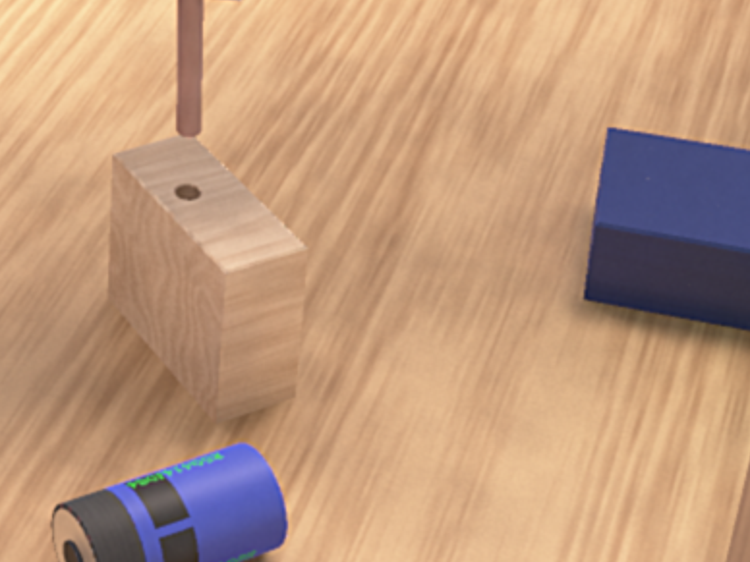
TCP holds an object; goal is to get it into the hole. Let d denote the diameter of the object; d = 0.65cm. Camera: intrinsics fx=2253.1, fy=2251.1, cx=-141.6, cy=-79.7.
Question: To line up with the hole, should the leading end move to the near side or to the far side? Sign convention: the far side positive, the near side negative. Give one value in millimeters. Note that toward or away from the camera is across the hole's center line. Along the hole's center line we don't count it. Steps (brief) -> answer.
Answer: Leading end at [188, 131], hole at [188, 191]
Gap along the axis ≈ 19.0 mm
Pushed straight in, it lands at [185, 191]
Its miss has a component of 0.1 px to the far side
Scale that way ≈ 2.23 px/mm
Offset = 0.1 / 2.23 = 0.0 mm
So: 0.0
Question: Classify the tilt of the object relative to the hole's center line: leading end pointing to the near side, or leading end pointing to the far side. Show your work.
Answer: If it were straight, the object would be seen about 56° from end-on
It's seen about 54° from end-on
Its top leans 56 - 54 = 2° to the near side, so its leading end points to the far side
So: Far side
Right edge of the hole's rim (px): [201, 192]
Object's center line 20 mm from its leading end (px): [189, 68]
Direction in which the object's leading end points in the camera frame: [0.07, 0.86, 0.51]
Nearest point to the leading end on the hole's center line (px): [191, 132]
